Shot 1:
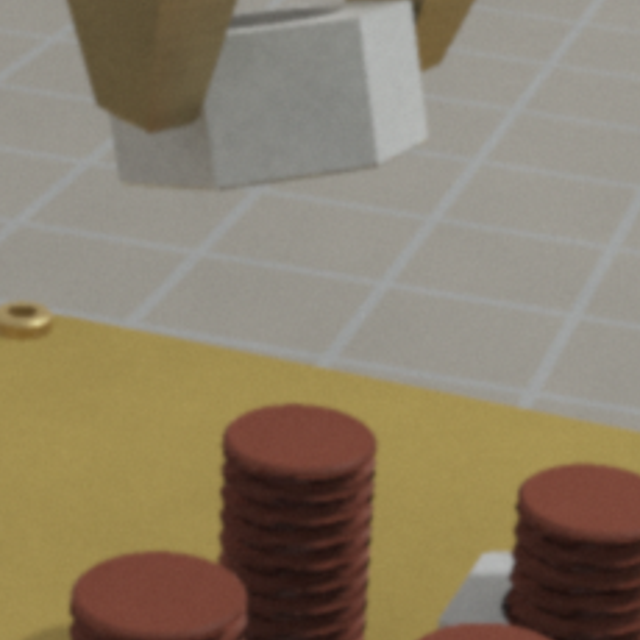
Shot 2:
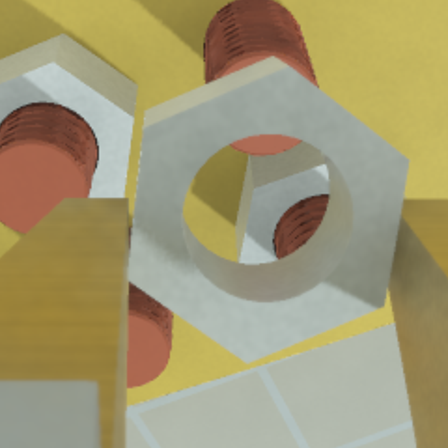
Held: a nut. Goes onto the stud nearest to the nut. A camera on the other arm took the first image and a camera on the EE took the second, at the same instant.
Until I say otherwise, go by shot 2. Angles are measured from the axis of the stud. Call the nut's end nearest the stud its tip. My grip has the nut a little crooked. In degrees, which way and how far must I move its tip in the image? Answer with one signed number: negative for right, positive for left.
-5°
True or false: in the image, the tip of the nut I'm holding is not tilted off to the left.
False
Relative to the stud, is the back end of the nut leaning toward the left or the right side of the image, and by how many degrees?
Toward the right side, 5 degrees
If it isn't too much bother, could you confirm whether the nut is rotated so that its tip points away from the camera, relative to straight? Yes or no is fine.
Yes
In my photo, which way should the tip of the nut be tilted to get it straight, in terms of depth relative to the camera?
Toward the camera
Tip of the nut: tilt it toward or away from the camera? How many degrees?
Toward, 15°
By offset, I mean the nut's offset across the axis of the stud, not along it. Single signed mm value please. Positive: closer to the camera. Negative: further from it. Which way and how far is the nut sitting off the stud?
2
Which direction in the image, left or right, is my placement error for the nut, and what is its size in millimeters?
Left, 2 mm
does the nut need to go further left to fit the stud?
no
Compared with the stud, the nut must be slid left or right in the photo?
Right
